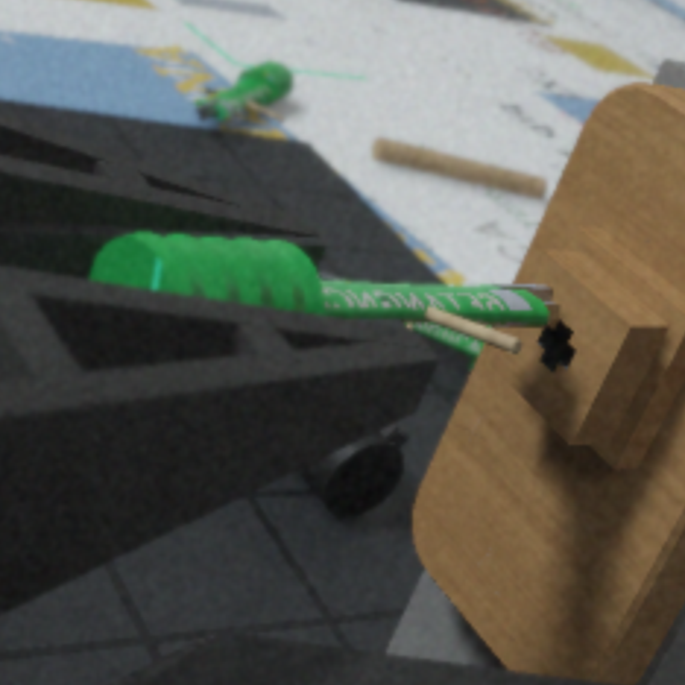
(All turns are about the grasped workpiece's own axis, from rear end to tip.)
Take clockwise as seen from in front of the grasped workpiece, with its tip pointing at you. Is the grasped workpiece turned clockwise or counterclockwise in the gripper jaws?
Clockwise

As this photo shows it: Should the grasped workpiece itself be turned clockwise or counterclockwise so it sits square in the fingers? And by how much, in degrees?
Clockwise, 18°
